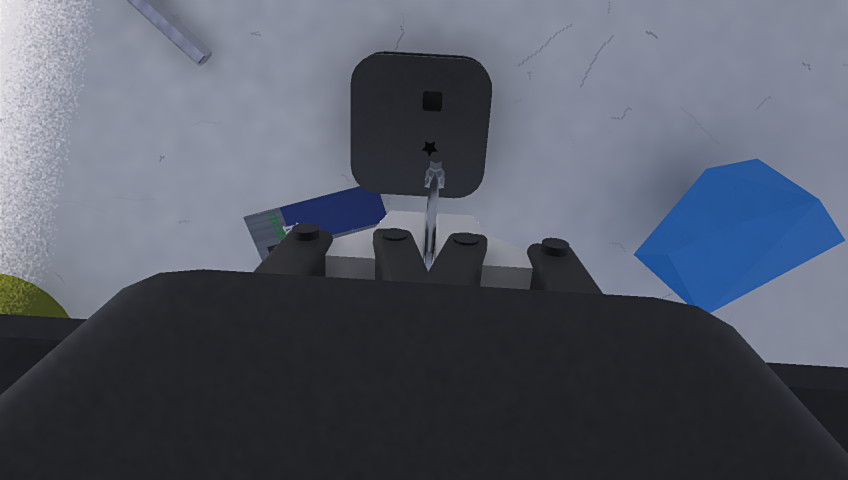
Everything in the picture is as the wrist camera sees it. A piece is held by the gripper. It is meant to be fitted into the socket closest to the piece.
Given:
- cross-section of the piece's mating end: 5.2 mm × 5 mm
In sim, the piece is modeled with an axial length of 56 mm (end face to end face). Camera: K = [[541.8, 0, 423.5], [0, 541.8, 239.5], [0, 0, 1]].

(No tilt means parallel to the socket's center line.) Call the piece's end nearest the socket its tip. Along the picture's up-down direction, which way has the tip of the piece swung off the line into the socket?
Upward

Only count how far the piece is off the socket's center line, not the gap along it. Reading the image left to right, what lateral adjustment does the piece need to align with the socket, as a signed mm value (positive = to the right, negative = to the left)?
-2.6 mm

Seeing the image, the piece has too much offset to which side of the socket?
The right

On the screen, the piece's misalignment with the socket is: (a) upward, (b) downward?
(a) upward

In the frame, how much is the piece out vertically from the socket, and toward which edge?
1.5 mm, toward the top edge
